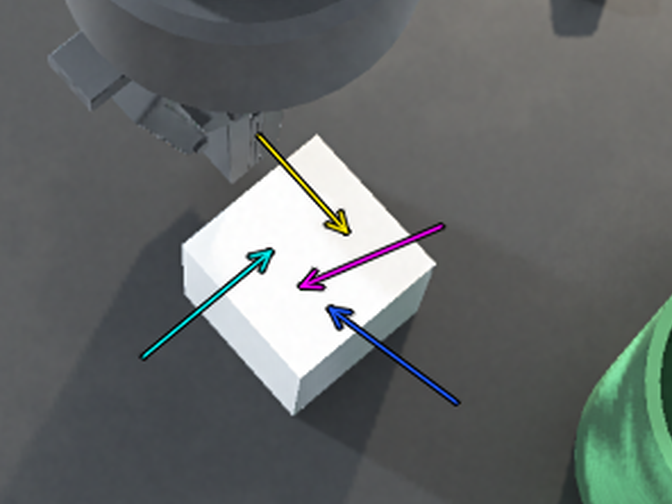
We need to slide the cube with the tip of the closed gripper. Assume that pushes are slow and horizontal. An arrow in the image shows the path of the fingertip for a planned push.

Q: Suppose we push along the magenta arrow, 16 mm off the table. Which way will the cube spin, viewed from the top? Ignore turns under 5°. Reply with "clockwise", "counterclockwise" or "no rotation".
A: no rotation
